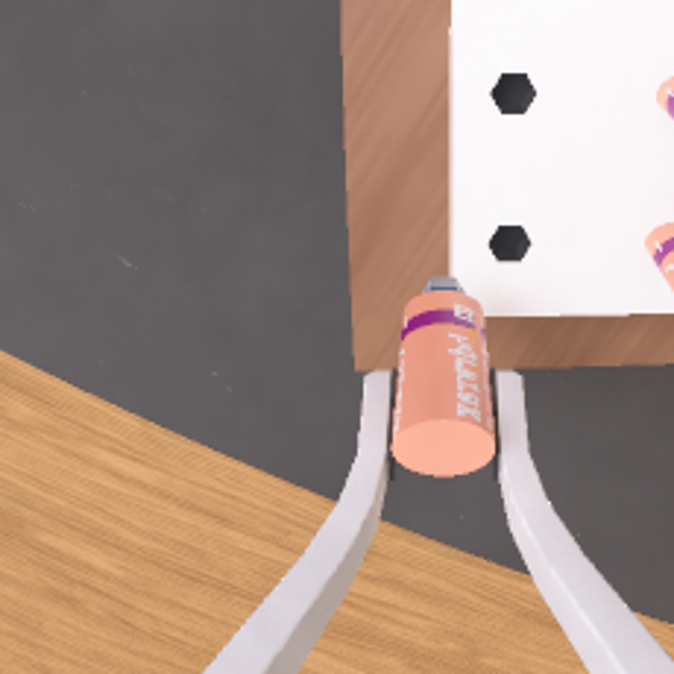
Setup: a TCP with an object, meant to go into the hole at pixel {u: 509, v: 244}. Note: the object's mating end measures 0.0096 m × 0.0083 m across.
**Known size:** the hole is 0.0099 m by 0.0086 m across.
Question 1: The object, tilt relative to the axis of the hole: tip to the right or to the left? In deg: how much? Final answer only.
right, 2°

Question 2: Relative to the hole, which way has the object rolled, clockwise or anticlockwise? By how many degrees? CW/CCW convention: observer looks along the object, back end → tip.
0°
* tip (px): (443, 296)
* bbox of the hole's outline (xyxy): [488, 225, 531, 262]
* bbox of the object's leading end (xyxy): [421, 277, 465, 314]
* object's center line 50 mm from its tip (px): (443, 438)
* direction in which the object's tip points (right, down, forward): [0.00, -0.39, 0.92]
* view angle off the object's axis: 25°
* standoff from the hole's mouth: 20 mm
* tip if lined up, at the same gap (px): (520, 281)
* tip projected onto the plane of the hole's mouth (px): (440, 257)
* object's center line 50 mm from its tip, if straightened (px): (455, 438)
